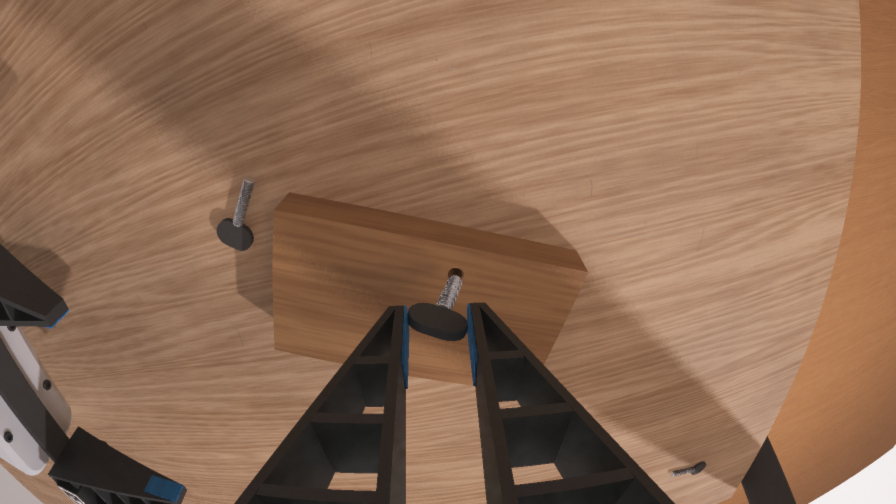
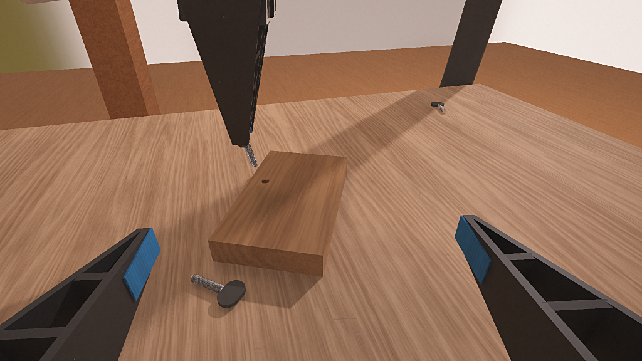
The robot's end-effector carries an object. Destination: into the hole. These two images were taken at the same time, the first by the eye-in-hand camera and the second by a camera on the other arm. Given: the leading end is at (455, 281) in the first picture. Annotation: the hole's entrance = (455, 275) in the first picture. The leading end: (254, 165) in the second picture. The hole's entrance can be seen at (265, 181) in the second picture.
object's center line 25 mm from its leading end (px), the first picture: (434, 327)
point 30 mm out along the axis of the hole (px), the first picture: (458, 342)
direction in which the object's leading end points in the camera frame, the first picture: [0.19, -0.34, 0.92]
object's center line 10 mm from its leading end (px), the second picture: (249, 153)
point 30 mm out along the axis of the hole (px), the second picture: (260, 136)
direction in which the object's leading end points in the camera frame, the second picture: [0.16, 0.71, 0.69]
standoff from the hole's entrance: 11.2 mm
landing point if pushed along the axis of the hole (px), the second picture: (256, 181)
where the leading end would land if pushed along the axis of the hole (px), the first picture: (454, 260)
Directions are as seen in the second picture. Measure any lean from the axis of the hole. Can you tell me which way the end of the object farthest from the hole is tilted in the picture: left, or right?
Left
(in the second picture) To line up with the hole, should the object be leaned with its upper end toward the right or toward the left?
Its upper end should be leaned toward the right.
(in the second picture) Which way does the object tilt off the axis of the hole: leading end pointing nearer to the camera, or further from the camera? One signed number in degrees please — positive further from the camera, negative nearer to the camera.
+10
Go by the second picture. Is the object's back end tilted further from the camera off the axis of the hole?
no
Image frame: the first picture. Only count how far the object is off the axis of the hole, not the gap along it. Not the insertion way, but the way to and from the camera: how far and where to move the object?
5.1 mm farther from the camera
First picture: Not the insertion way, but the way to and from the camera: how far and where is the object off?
5.1 mm too close to the camera
